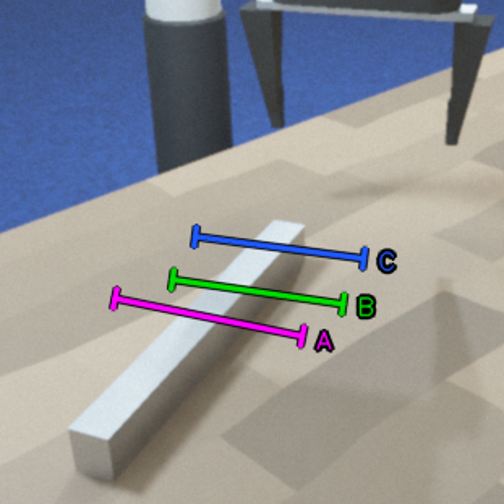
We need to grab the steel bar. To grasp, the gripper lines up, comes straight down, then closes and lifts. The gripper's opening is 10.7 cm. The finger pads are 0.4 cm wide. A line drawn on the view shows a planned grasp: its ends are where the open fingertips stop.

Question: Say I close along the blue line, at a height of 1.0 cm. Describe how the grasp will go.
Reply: It swings in the fingers, since they grip too far from its center of mass.
